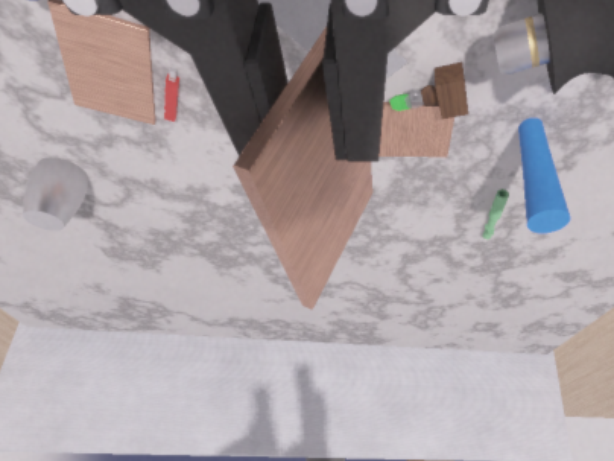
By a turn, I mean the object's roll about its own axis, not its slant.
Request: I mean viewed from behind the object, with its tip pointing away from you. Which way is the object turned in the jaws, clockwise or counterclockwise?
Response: Clockwise

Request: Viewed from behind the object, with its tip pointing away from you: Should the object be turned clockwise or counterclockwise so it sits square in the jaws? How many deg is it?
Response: 23.0° counterclockwise

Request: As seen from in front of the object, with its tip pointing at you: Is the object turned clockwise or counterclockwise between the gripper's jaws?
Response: Counterclockwise
